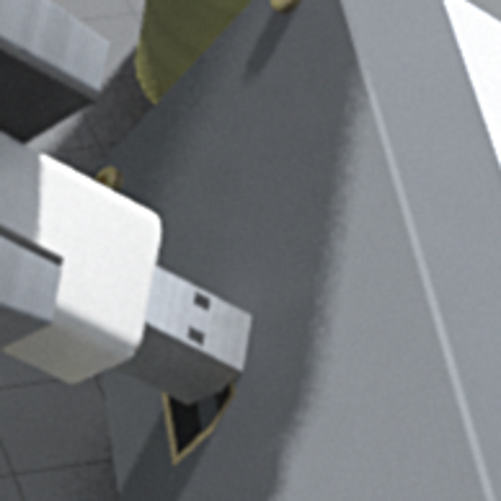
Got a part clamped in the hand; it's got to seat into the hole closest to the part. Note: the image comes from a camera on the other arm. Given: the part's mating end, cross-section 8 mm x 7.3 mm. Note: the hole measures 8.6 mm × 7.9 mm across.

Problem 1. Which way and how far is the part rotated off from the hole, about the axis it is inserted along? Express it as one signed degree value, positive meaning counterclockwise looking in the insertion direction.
-25°
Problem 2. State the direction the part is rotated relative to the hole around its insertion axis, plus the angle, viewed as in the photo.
clockwise, 25°
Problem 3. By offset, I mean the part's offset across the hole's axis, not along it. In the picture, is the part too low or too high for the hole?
It's too high in the picture.
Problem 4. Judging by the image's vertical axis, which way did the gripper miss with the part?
Up
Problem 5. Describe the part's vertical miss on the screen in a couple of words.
Too far up
